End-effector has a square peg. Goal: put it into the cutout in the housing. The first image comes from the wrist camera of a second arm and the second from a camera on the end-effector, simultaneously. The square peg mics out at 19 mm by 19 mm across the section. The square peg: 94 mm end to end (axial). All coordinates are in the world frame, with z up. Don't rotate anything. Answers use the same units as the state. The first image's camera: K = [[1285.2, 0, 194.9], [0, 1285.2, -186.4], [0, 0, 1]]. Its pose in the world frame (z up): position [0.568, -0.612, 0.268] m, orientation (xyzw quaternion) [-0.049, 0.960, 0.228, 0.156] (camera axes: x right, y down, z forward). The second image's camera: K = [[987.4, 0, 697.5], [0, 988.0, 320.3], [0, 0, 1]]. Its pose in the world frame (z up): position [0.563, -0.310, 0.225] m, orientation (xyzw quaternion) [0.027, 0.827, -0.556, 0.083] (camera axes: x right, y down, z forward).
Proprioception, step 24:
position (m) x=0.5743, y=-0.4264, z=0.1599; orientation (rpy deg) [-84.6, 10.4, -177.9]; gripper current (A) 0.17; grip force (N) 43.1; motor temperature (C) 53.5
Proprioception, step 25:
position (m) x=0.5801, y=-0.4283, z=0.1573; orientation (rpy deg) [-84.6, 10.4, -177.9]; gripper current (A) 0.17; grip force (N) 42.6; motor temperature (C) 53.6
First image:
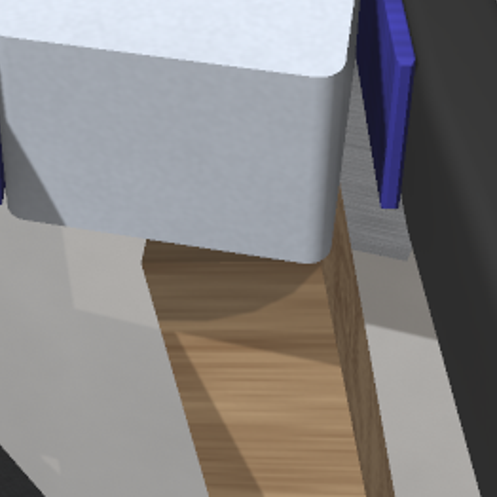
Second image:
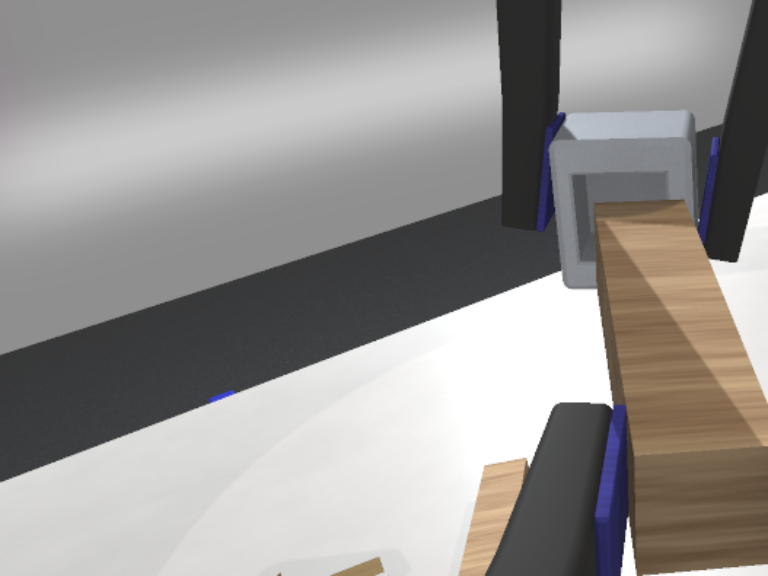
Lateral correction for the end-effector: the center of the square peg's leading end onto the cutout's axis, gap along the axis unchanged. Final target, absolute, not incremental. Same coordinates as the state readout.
x=0.5849, y=-0.4282, z=0.1591
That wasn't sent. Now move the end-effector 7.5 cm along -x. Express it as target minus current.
x=-0.0750, y=0.0000, z=0.0000
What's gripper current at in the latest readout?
0.17 A
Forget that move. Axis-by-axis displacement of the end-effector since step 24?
x=0.0058, y=-0.0019, z=-0.0026
